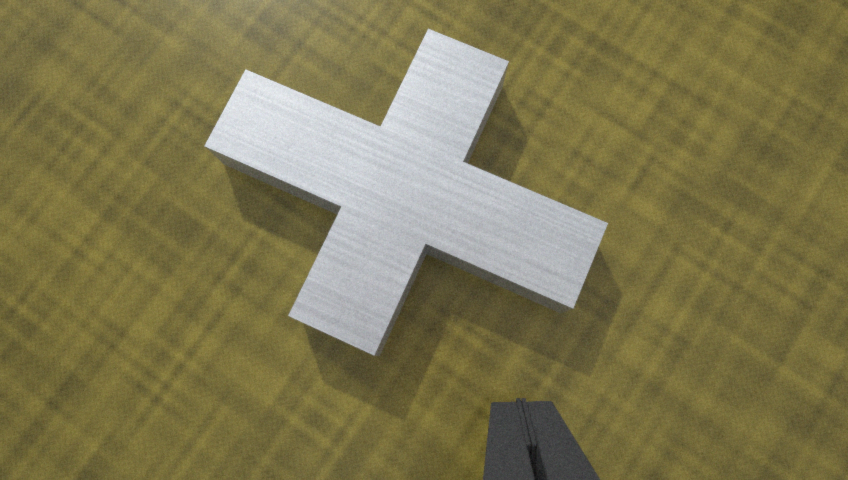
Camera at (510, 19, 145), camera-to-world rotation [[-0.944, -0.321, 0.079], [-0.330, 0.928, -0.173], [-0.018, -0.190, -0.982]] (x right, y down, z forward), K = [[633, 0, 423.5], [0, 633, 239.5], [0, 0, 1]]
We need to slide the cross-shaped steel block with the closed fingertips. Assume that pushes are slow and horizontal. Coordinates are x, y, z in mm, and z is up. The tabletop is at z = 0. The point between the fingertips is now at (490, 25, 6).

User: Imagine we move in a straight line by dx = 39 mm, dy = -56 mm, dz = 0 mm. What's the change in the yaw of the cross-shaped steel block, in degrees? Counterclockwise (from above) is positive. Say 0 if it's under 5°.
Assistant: 33
